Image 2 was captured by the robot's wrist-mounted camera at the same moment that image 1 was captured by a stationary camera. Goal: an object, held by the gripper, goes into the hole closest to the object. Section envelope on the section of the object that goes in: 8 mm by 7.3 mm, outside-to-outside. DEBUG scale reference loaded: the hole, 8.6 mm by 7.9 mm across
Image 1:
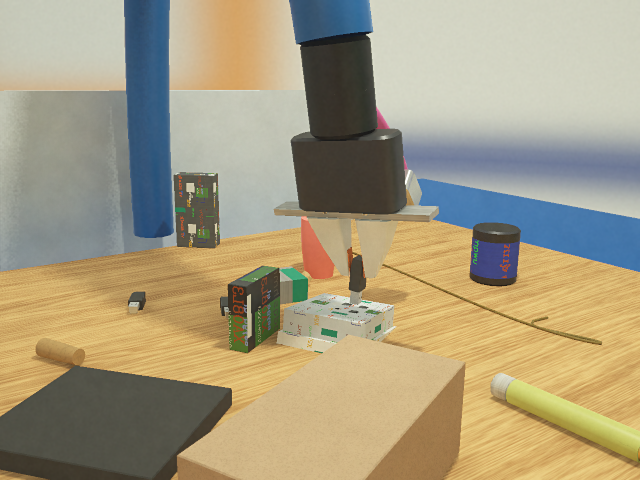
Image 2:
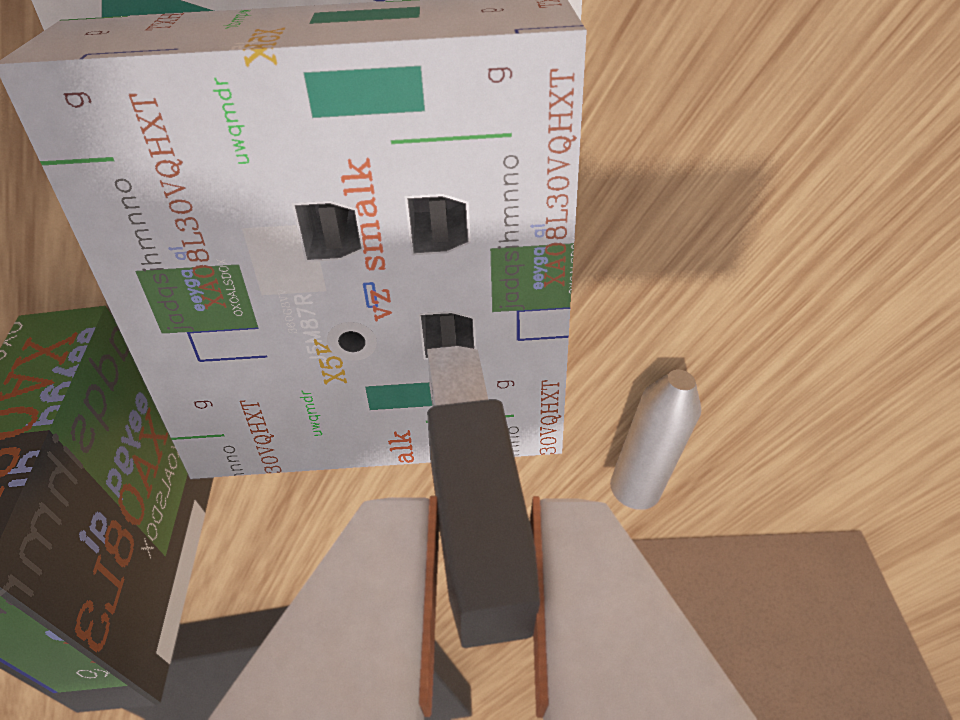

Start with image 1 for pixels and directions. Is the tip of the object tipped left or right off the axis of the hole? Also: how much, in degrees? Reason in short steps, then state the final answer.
Tip at (355, 302)
30 mm back along its center line: (359, 268)
If it were straight, that would be at (358, 266)
The difference has a component of 1.1 px right
At about 1.24 px/mm, that's 1.1 / 1.24 = 0.9 mm
Its back end leans asin(0.9 / 30) = 2° that way, so its tip points left
So: Left, 2 deg
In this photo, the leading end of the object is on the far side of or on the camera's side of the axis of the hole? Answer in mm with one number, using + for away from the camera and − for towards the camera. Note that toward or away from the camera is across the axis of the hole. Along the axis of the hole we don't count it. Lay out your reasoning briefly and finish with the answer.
Image 1: tip at (355, 302), hole at (354, 311)
Image 2: tip at (452, 363), hole at (448, 335)
Let g be the gap along the axis, d the offset away from image 1's camera, and s the offset to the right in image 1
s ≈ 0.7 mm
In image 1 it looks 7.5 mm out along the axis: 0.97 g + 0.25 d = 7.5
In image 2 it looks 4.2 mm out along the axis: 0.62 g - 0.71 d - 0.33 s = 4.2
Solving: g = 7.6 mm, d = 0.4 mm
So: 0.4
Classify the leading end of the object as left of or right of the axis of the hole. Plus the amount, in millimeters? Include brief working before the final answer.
Tip at (355, 302), hole at (354, 311)
Gap along the axis ≈ 7.7 mm
Pushed straight in, it lands at (354, 311)
Its miss has a component of 0.9 px right
Scale that way ≈ 1.22 px/mm
Offset = 0.9 / 1.22 = 0.7 mm
So: Right, 0.7 mm
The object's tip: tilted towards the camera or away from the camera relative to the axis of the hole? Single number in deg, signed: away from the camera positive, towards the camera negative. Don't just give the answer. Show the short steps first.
If it were straight, the object would be seen about 76° from end-on
It's seen about 66° from end-on
Its back end leans 76 - 66 = 10° towards the camera, so its tip points away from the camera
So: 10
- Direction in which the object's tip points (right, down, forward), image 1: [-0.08, 0.95, 0.32]
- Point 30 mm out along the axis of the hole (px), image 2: (453, 484)
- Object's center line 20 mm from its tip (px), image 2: (473, 479)
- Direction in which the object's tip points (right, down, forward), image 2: [-0.16, -0.74, 0.65]
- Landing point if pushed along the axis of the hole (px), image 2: (451, 331)
